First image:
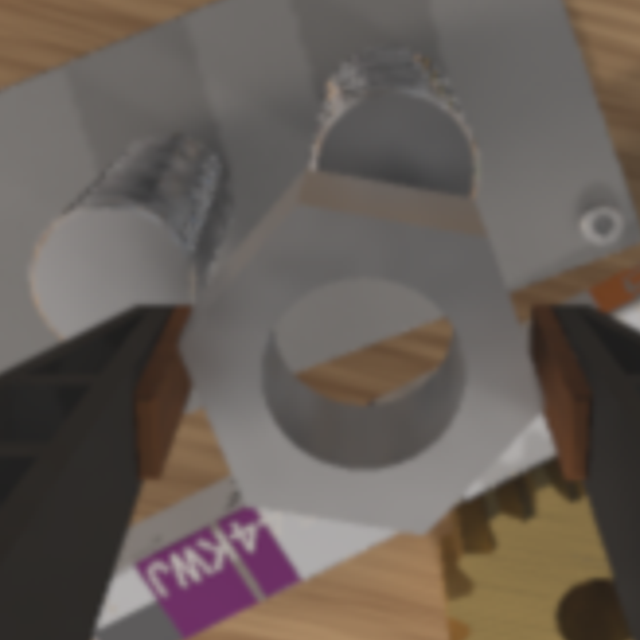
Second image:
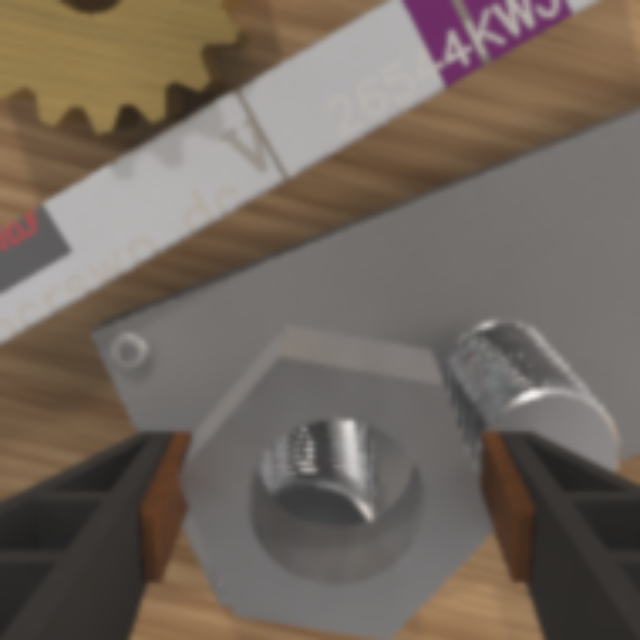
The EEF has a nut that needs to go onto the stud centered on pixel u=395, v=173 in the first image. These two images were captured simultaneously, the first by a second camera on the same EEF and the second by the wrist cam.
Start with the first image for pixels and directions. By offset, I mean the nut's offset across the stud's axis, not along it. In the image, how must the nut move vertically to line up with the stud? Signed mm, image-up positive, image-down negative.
+16 mm

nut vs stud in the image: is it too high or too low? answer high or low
low

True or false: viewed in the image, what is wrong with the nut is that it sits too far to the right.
False
